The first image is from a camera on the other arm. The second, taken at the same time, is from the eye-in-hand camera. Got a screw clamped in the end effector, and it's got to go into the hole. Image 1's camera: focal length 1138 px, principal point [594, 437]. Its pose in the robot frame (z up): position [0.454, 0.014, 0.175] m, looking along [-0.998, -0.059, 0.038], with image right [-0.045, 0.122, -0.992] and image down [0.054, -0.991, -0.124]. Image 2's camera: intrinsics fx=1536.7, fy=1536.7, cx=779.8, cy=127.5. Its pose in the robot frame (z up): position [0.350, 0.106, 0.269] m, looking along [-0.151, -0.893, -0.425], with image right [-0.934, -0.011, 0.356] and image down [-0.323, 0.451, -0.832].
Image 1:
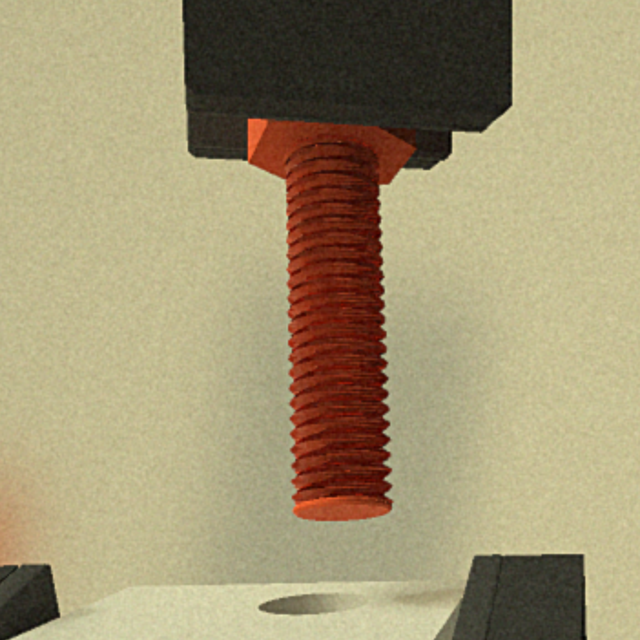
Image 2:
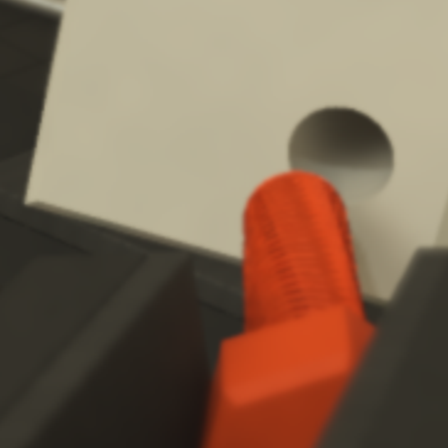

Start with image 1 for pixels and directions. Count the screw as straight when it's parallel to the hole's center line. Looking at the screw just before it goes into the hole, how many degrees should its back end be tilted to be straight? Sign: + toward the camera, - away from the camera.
+16°
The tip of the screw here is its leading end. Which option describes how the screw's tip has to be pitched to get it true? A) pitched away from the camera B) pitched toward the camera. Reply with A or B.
A
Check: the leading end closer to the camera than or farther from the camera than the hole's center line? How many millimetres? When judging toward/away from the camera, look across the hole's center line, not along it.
closer, 2.0 mm
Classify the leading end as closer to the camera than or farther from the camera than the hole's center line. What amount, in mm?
closer, 2.0 mm
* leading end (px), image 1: [343, 513]
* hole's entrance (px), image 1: [315, 603]
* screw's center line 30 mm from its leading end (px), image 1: [332, 163]
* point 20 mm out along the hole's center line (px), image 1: [306, 353]
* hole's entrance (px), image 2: [341, 156]
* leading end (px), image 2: [294, 215]
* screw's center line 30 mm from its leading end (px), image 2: [314, 401]
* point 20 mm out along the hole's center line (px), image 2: [276, 252]
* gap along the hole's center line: 7.4 mm
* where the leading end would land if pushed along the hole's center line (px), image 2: [317, 181]
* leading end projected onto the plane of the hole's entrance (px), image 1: [346, 606]
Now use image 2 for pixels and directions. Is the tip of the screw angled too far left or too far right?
Too far left
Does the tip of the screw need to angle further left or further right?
Further right
